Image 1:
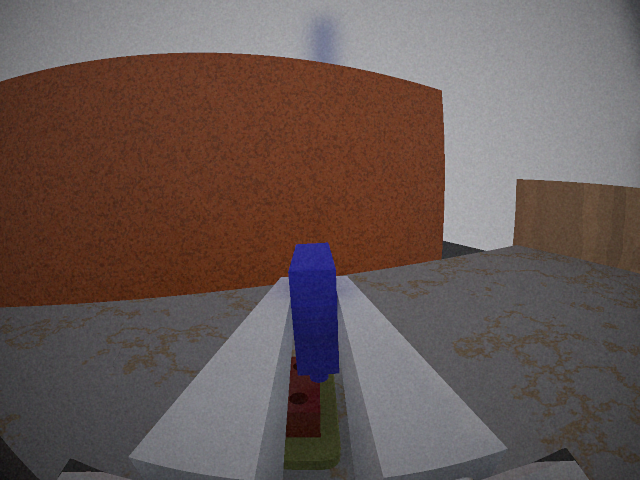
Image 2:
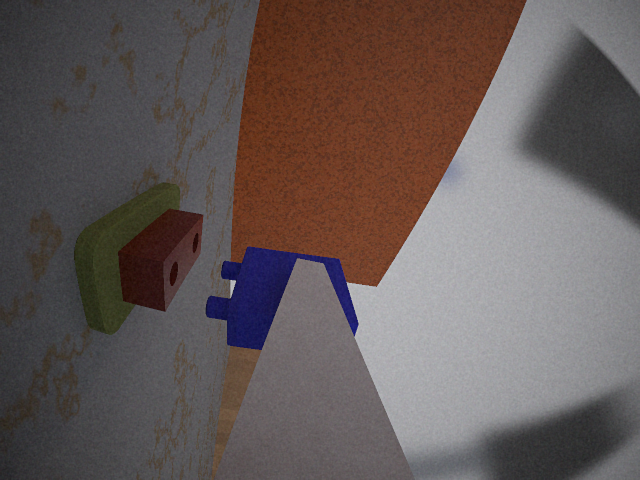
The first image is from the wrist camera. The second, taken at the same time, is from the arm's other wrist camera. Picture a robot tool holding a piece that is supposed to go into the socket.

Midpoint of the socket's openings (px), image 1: (299, 381)
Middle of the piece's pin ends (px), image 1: (318, 361)
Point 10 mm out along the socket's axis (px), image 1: (299, 365)
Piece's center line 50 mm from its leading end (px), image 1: (312, 263)
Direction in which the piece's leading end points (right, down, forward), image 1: [0.05, 0.98, 0.18]
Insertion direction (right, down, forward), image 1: [0.01, 0.98, 0.18]
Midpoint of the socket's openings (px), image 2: (185, 256)
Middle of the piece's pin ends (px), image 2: (215, 286)
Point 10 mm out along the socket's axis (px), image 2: (208, 261)
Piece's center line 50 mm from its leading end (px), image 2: (334, 301)
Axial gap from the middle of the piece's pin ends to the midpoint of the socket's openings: 14.2 mm
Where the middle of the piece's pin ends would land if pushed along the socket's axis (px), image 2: (183, 279)
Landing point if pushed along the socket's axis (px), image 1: (318, 383)
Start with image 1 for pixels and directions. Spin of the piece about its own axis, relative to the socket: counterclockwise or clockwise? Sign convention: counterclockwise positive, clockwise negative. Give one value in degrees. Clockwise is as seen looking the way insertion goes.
1
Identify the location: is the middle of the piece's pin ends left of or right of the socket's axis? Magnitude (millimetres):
Right, 9.7 mm
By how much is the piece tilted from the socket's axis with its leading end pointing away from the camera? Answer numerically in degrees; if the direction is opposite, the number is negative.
0
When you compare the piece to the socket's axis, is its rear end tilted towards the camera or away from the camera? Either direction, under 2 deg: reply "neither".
neither
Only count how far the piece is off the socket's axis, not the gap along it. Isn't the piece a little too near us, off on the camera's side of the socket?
Yes
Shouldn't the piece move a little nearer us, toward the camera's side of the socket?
No
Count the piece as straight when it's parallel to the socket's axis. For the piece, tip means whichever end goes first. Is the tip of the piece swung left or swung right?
It's swung right.
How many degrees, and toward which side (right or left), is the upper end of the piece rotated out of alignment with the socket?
2° to the left
